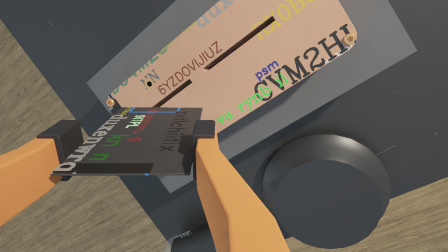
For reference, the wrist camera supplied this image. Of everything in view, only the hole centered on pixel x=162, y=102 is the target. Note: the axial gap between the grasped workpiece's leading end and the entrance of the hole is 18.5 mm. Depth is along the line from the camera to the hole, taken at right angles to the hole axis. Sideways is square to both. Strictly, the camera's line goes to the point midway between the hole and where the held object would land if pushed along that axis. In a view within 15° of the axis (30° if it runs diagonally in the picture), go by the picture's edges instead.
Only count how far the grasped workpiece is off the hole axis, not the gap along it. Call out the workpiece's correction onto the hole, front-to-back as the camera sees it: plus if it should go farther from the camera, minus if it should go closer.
+8.1 mm
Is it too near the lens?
Yes
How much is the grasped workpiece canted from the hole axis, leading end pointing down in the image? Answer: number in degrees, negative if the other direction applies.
-10
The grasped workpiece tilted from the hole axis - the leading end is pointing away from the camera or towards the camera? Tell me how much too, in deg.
12° away
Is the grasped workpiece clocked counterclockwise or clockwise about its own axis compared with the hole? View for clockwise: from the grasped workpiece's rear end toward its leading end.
clockwise
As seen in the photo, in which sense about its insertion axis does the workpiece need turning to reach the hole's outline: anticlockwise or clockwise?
anticlockwise
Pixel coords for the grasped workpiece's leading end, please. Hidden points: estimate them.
(162, 107)
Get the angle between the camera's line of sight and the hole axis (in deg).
29
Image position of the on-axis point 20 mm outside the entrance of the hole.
(149, 108)
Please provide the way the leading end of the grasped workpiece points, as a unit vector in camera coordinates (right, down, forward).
[-0.01, -0.36, 0.93]
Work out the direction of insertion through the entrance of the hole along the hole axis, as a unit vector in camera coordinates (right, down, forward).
[0.24, -0.30, 0.92]
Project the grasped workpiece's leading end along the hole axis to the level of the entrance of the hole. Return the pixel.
(173, 101)
